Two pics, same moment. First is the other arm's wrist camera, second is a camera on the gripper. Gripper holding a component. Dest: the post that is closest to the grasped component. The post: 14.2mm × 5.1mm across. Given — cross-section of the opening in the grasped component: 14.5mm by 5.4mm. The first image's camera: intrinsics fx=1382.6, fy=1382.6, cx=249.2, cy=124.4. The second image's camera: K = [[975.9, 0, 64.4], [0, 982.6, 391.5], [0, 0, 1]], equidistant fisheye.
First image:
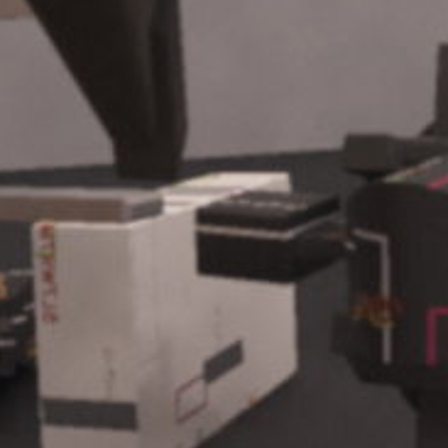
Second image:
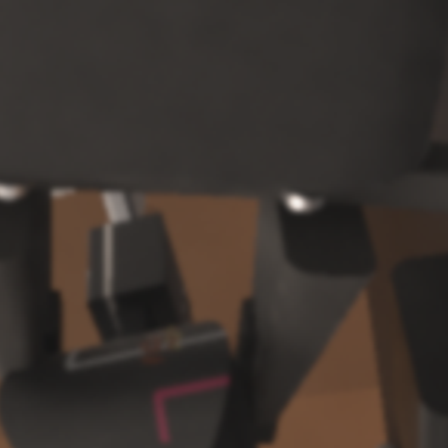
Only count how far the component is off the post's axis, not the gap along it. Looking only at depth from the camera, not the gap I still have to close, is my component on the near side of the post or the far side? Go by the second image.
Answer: It's on the near side.
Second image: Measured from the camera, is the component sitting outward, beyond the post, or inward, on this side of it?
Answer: Inward
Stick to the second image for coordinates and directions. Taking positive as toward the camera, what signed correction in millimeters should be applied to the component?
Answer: -1 mm
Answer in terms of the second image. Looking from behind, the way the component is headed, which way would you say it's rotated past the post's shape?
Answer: Counterclockwise.
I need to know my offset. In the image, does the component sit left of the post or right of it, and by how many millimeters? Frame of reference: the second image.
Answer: Right of it, 4 mm
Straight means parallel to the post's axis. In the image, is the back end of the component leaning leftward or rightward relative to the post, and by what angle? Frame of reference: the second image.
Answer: Rightward, 3°
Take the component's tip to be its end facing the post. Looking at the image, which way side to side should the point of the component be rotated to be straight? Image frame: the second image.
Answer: Right
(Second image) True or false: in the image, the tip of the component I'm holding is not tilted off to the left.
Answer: False
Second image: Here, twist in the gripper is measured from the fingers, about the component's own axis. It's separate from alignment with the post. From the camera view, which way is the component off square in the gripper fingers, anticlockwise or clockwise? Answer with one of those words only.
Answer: anticlockwise
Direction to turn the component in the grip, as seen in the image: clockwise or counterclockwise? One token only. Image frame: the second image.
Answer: clockwise
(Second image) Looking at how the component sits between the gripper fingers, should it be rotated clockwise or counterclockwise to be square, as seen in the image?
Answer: Clockwise
